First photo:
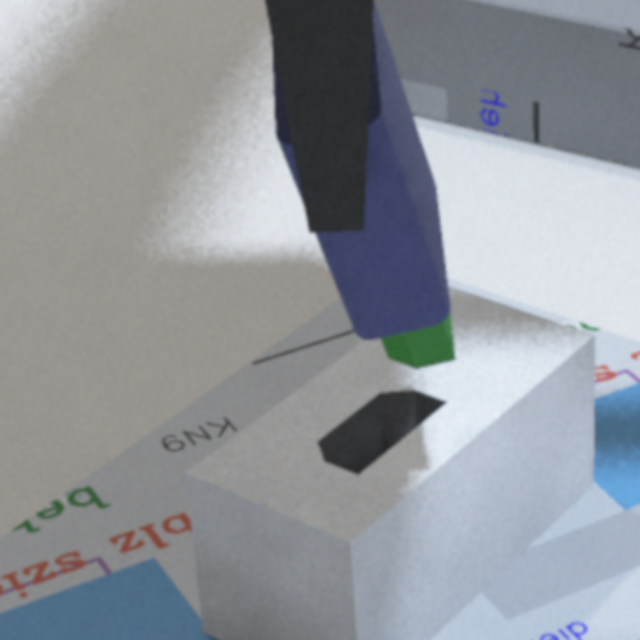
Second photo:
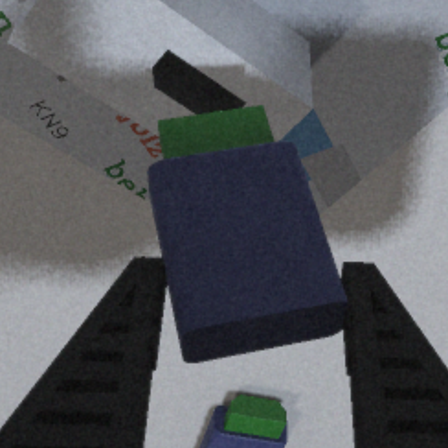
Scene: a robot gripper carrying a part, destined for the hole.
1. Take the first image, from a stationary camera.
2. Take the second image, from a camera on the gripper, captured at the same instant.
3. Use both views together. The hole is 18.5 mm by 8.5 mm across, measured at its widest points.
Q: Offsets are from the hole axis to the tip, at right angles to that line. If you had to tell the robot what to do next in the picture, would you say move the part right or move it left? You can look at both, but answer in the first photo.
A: I'd say move it left.
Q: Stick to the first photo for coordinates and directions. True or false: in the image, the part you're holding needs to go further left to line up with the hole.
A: True
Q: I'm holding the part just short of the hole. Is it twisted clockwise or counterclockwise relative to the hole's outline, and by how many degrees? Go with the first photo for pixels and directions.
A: Counterclockwise, 38 degrees.
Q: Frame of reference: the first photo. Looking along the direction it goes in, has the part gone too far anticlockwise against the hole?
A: Yes
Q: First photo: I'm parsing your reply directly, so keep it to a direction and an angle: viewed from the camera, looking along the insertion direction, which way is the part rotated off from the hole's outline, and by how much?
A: counterclockwise 38°
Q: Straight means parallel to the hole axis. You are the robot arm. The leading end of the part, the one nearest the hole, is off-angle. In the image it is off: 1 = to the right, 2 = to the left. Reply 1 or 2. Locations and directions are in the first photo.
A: 1
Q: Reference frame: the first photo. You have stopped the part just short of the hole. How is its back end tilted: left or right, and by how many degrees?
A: Left, 13°
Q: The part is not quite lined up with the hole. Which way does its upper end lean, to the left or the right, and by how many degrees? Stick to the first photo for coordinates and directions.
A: To the left, 13°
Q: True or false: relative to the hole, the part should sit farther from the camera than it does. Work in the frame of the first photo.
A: True
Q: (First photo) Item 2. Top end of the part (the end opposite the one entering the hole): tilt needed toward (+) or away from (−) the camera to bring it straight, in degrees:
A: -15°
